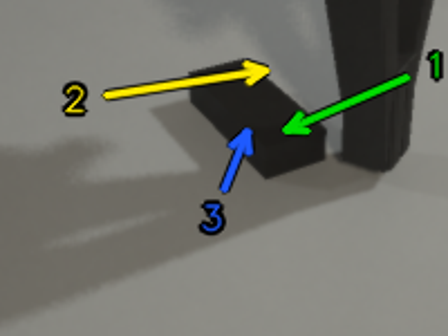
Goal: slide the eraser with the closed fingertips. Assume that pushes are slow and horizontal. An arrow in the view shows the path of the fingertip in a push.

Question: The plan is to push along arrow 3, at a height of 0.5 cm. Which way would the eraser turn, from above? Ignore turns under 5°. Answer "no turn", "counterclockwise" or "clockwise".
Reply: counterclockwise
